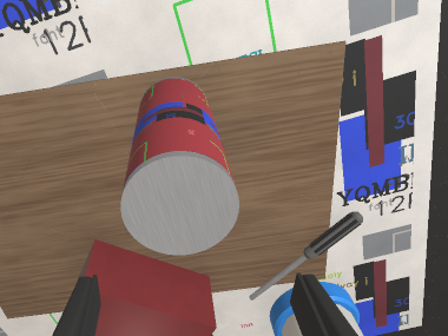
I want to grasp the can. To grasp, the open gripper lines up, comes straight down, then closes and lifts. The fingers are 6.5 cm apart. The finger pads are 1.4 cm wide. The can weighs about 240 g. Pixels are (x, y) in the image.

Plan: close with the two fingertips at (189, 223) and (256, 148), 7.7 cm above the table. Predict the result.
It slips out as the fingers close.
